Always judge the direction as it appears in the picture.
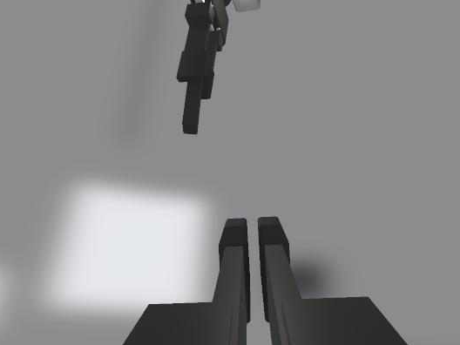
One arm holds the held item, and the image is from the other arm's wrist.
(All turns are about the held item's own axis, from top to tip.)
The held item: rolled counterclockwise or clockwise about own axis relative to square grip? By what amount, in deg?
16° clockwise

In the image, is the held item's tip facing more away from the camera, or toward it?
toward

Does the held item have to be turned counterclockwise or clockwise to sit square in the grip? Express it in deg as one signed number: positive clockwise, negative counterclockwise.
-16
